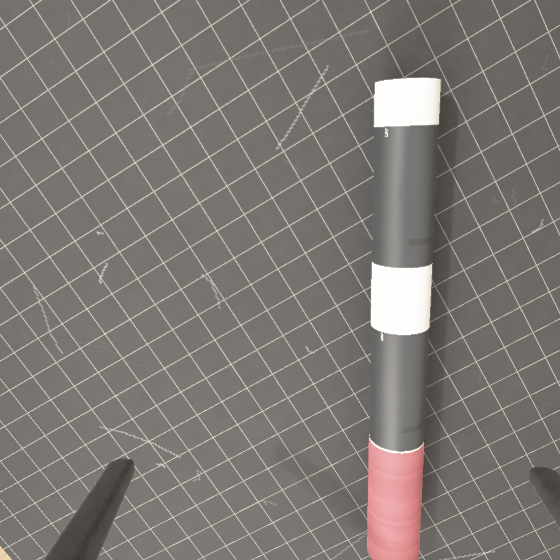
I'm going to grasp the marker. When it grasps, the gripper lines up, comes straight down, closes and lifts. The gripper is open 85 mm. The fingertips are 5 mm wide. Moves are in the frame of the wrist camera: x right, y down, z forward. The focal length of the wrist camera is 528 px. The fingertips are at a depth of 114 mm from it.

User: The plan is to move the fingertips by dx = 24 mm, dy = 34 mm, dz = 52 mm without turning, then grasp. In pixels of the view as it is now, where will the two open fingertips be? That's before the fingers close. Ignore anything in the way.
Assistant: (255, 516) and (526, 522)

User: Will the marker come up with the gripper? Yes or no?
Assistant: Yes

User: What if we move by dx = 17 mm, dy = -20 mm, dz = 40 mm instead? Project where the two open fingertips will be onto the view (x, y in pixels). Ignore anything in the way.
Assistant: (229, 349) and (521, 354)

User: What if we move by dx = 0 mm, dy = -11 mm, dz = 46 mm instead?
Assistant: (176, 377) and (457, 382)

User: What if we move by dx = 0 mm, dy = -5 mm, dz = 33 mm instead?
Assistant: (166, 405) and (473, 411)

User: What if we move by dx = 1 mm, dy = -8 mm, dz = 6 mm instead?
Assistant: (147, 421) and (523, 428)

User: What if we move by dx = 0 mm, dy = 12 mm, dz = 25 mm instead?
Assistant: (160, 479) and (484, 486)
